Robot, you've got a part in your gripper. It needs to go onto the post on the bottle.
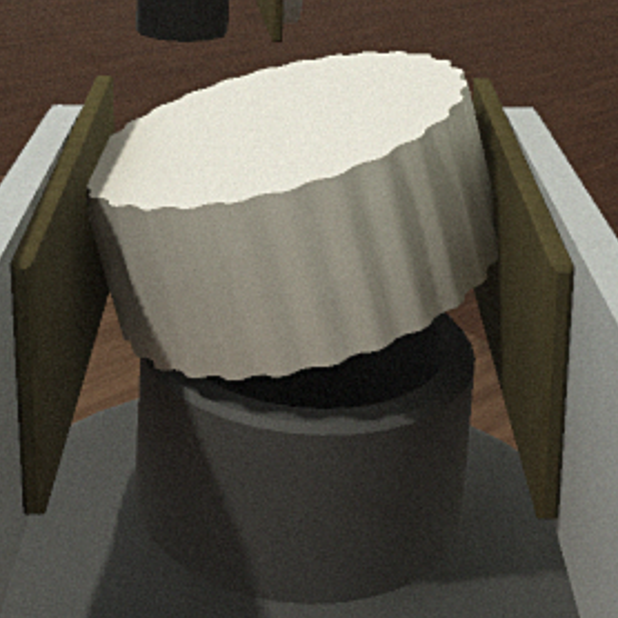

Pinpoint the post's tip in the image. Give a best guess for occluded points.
(308, 333)
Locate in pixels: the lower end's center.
(310, 267)
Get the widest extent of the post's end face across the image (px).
321
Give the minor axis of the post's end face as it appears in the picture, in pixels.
156
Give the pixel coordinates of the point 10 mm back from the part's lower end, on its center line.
(286, 173)
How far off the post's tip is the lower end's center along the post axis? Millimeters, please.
5.8 mm
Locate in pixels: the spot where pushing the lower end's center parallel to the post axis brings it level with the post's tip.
(306, 323)
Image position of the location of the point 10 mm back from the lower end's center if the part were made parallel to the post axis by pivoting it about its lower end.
(316, 170)
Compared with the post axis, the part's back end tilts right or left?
left
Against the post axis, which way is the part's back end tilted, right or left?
left
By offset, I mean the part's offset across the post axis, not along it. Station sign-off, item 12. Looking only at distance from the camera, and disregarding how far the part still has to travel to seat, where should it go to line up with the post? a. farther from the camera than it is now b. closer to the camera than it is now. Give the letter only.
b
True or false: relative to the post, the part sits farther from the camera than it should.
True
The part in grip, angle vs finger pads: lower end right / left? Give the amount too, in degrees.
14° right
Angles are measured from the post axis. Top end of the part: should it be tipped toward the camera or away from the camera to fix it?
away
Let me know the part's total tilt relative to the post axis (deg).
17
